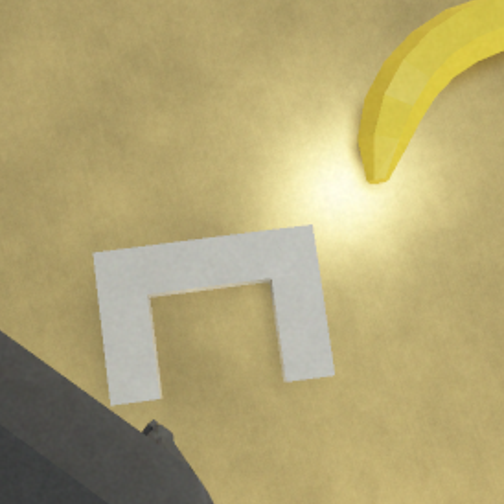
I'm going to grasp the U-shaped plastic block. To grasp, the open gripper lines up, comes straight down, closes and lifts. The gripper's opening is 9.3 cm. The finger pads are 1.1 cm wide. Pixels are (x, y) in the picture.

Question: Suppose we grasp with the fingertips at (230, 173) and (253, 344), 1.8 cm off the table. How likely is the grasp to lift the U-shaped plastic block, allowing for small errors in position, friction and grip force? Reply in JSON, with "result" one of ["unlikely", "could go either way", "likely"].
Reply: {"result": "could go either way"}
